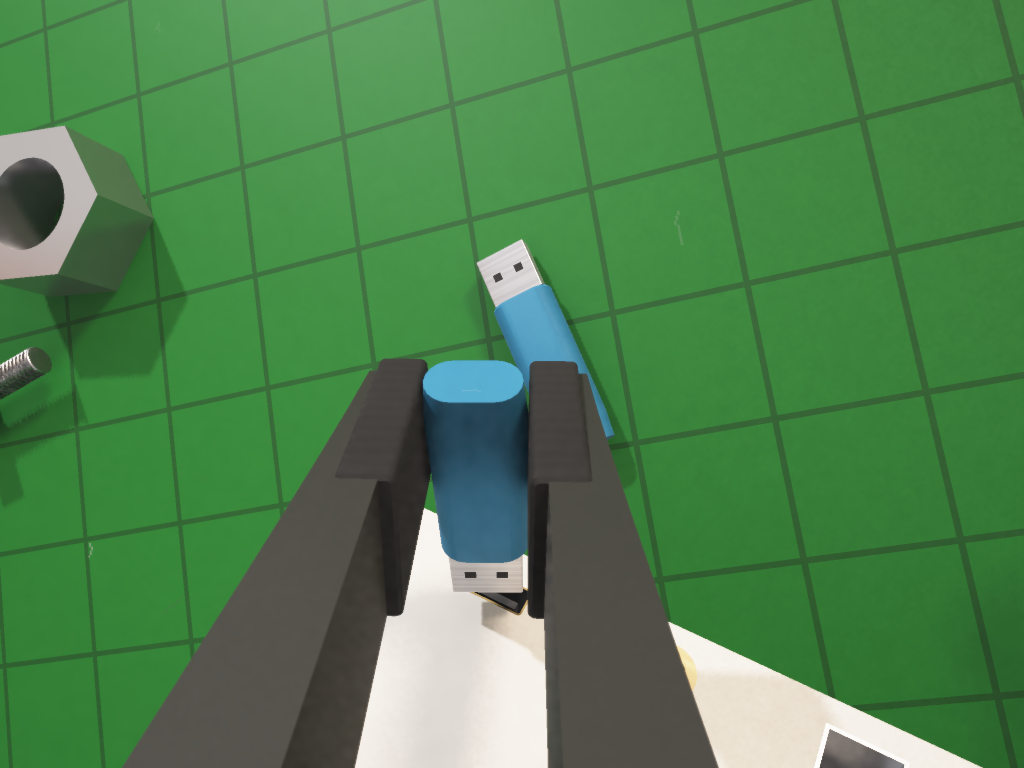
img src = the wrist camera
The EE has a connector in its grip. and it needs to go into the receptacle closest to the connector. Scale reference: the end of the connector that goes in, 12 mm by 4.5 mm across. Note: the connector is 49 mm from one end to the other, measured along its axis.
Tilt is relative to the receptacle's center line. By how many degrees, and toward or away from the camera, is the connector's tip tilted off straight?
4 degrees, toward the camera.
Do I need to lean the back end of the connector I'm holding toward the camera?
Yes.
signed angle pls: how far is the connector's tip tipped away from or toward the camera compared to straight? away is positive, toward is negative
-4°
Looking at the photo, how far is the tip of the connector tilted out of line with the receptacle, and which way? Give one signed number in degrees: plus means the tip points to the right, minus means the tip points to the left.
2°
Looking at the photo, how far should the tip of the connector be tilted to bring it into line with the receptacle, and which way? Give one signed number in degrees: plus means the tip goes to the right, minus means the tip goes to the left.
-2°
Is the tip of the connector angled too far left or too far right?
Too far right
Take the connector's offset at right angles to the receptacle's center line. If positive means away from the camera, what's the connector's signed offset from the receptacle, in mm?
-2 mm
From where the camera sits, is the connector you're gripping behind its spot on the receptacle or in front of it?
In front
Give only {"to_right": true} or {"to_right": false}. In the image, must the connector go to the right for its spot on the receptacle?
{"to_right": true}
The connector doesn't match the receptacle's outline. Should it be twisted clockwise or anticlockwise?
clockwise
